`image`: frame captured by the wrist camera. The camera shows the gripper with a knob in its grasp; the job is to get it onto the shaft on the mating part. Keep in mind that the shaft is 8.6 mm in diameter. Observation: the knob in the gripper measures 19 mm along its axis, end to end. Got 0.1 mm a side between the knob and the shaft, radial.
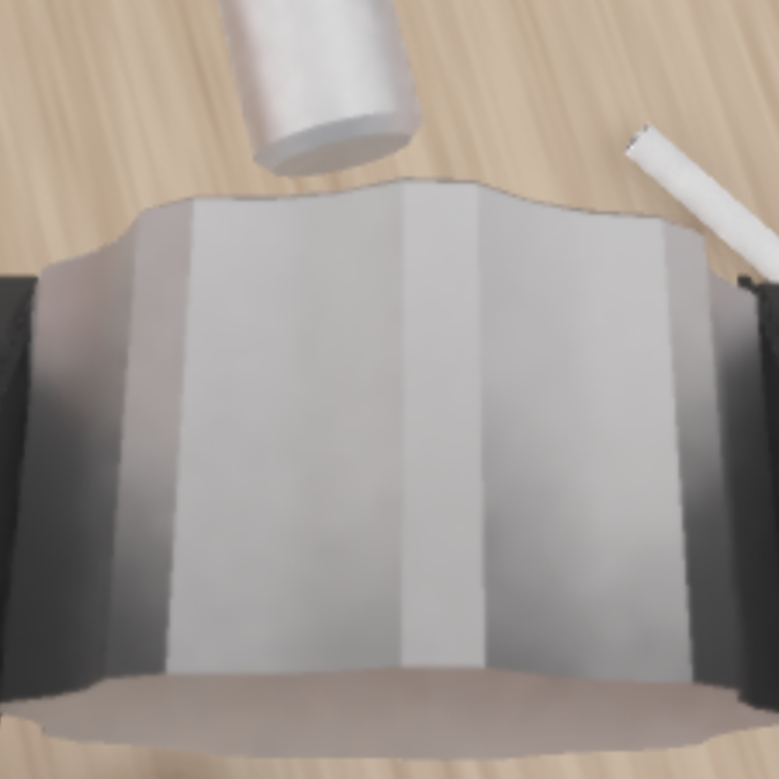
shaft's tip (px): (342, 155)
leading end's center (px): (395, 306)
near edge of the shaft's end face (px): (338, 140)
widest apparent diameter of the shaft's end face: 143 px
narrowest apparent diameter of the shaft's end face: 30 px
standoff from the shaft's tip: 7.5 mm
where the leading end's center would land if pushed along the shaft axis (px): (358, 156)
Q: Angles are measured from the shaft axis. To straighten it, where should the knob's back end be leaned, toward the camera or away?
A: It should be leaned away from the camera.
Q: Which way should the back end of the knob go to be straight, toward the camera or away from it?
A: Away from the camera, by 11°.
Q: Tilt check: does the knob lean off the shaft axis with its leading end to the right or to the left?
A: right
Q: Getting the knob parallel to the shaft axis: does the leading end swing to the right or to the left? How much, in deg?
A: left, 14 degrees
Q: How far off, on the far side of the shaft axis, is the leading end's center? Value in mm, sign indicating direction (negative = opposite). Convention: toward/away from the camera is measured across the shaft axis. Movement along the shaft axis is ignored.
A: 1.0
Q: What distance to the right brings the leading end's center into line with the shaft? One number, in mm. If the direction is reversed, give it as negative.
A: -0.8
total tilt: 17 degrees
